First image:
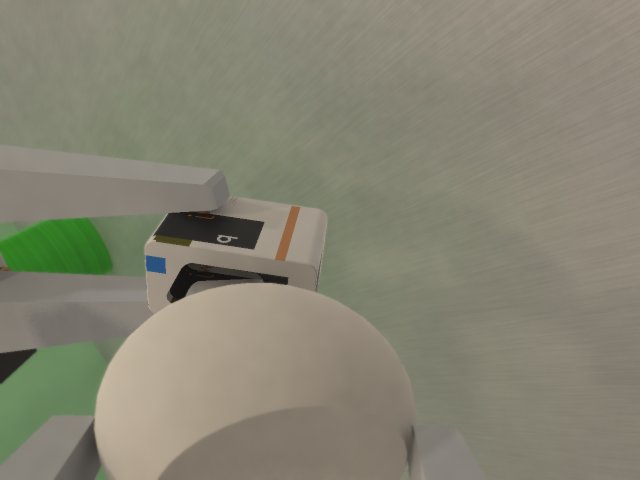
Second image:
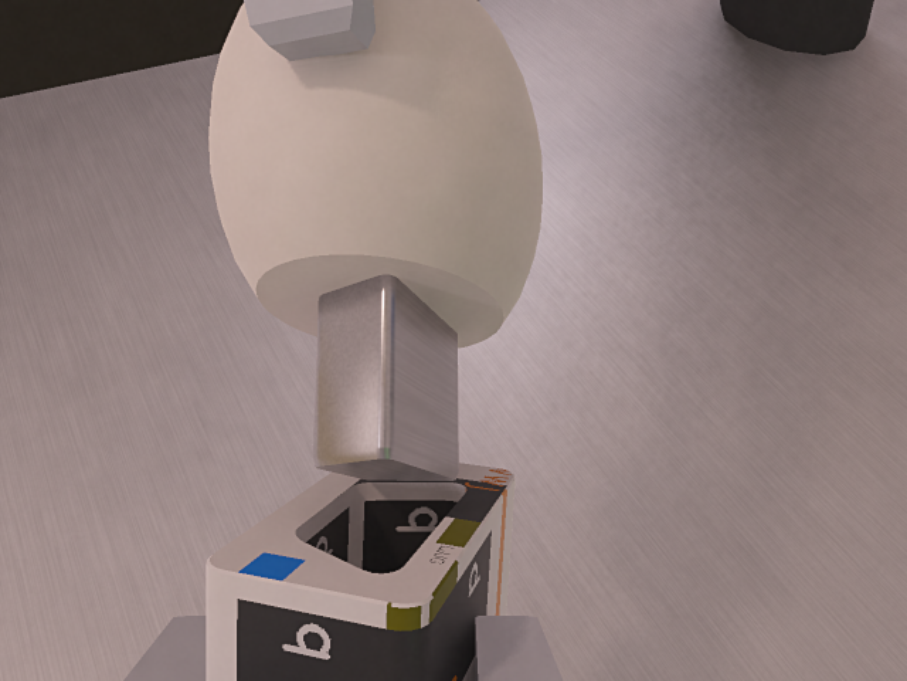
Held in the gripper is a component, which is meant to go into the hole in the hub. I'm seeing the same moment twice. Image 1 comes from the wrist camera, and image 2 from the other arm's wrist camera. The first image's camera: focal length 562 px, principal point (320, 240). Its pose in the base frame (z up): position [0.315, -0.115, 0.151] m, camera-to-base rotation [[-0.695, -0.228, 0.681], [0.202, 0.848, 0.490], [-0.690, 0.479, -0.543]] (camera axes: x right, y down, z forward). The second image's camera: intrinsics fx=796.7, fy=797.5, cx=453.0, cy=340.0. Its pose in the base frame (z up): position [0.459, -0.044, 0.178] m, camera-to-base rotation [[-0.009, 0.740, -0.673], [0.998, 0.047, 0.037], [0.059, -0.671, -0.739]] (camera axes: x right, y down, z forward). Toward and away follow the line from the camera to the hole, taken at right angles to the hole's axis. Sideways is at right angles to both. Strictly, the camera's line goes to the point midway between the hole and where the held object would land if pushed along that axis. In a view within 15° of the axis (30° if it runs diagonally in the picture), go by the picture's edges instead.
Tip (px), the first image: (227, 300)
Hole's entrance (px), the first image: (222, 290)
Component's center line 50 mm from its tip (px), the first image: (281, 465)
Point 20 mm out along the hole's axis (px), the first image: (196, 350)
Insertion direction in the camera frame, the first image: [0.10, -0.52, 0.85]
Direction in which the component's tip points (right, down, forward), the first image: [-0.30, -0.38, 0.87]
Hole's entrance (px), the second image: (381, 515)
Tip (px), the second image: (384, 472)
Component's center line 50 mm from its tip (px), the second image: (390, 68)
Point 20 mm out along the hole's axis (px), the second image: (388, 328)
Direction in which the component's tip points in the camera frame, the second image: [0.01, 0.96, -0.27]
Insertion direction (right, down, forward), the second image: [-0.05, 0.99, 0.16]
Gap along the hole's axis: 4 mm
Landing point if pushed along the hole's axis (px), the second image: (383, 507)
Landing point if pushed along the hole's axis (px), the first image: (231, 289)

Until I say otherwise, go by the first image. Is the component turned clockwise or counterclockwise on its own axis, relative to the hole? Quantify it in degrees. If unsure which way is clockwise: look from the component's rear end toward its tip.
Clockwise, 1°

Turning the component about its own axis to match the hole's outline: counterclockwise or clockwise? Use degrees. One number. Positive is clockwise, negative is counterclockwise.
-1

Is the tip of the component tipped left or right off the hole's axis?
Left

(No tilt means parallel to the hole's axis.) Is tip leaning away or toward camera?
away

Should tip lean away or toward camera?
toward

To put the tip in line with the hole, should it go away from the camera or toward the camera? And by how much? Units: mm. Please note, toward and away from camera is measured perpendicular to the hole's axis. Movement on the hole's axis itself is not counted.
Away, 1 mm

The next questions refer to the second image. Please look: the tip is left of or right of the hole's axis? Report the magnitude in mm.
0 mm
